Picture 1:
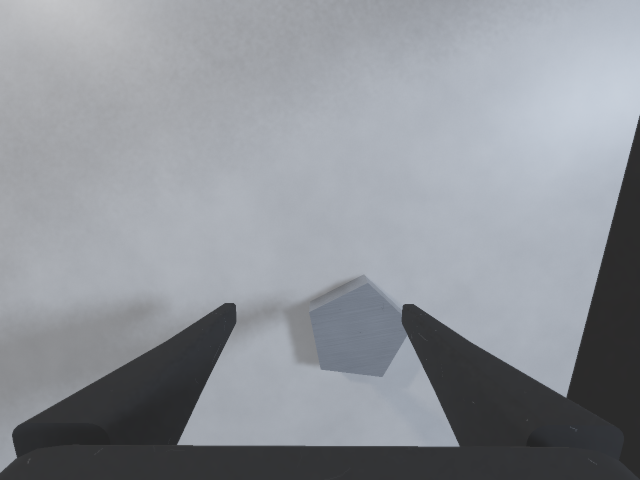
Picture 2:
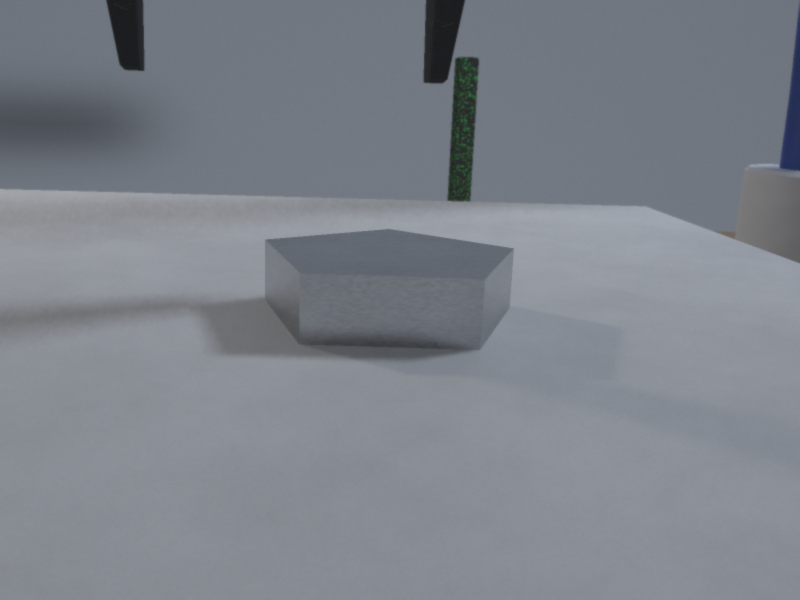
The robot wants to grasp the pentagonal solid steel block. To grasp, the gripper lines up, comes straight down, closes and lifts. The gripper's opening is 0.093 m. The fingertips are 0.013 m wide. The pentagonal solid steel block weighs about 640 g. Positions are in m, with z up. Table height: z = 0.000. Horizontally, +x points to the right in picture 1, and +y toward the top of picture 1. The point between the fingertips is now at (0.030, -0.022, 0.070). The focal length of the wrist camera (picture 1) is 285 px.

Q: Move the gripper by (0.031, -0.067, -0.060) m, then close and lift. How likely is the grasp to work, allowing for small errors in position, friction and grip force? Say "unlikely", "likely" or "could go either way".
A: could go either way
